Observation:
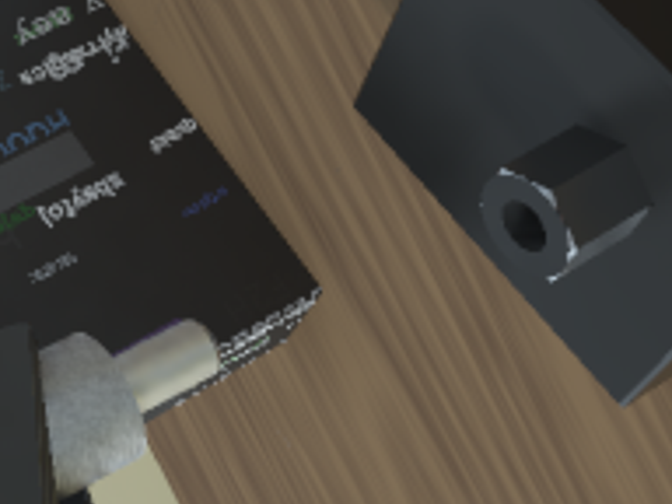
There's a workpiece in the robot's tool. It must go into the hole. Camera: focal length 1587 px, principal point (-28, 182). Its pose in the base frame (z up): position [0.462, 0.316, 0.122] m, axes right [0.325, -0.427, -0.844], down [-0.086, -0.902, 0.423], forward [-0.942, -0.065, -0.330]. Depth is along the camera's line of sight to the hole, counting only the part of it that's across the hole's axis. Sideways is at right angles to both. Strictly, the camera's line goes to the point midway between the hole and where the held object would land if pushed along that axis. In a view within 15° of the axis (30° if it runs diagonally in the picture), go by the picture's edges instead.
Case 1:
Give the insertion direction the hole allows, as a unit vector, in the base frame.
[0.00, 0.00, -1.00]
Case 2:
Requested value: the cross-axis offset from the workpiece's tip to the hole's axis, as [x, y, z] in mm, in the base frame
[-3.8, -6.7, 0.0]
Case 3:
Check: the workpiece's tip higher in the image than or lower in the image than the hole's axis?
Higher
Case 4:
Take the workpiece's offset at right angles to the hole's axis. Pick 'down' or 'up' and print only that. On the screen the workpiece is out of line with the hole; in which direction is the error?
up
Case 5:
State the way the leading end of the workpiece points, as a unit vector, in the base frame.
[0.00, -0.04, -1.00]
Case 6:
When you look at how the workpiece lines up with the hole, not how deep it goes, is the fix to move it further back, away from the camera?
Yes
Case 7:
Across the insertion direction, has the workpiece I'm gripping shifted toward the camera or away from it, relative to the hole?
It has shifted toward the camera.
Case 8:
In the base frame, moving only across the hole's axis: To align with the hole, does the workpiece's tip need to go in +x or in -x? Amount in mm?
4 mm -x
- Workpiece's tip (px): (207, 343)
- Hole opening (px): (524, 226)
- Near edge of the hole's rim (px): (539, 217)
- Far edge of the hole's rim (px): (509, 234)
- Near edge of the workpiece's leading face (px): (215, 338)
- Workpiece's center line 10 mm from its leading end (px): (115, 391)
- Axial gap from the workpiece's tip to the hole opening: 39 mm
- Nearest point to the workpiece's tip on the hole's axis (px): (218, 407)
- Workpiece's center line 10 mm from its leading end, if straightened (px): (117, 395)
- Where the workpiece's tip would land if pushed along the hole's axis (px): (522, 162)
